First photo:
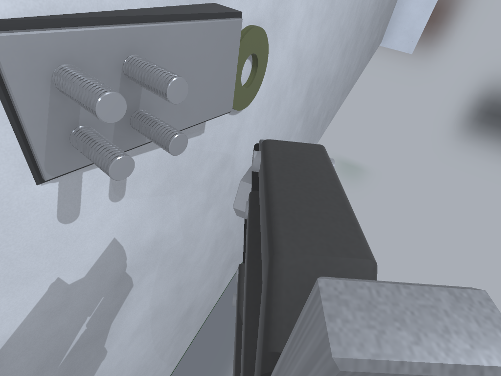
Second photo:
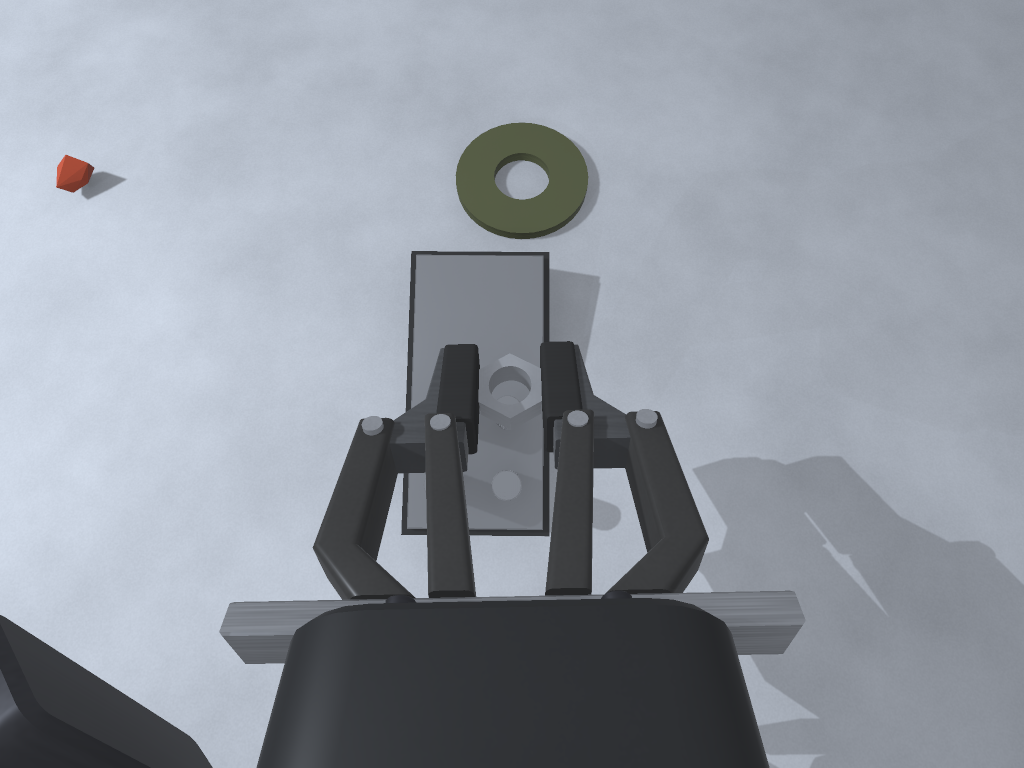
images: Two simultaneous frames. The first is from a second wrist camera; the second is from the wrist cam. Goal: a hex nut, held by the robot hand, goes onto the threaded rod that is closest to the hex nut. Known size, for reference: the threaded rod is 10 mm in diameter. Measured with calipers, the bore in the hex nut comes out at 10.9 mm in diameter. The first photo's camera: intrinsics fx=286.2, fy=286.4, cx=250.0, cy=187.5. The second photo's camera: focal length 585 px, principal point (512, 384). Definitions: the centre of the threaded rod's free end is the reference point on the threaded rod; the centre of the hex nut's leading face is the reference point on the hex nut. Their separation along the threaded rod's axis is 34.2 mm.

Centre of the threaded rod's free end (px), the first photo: (179, 145)
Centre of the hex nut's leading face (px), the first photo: (243, 190)
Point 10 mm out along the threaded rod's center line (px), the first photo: (196, 156)
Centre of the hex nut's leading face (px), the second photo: (510, 398)
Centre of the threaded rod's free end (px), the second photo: (507, 409)
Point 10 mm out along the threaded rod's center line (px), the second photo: (507, 406)
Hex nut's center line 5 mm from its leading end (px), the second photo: (510, 390)
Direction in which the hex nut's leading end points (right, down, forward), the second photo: [0.03, 0.44, 0.90]
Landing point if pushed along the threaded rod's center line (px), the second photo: (511, 411)
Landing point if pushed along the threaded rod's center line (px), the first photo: (178, 148)

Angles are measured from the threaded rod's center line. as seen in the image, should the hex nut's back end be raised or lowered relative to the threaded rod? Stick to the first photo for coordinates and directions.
it should be lowered.

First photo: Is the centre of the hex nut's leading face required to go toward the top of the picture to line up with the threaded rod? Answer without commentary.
Yes

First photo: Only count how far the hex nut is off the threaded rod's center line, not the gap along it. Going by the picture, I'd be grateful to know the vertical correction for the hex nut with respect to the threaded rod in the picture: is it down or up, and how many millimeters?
Up, 1.3 mm

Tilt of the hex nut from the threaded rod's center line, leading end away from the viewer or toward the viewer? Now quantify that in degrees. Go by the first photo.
Toward, 11°

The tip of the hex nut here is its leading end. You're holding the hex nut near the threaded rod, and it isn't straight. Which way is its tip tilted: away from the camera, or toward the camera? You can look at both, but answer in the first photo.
toward

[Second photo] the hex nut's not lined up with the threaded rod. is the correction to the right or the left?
to the left
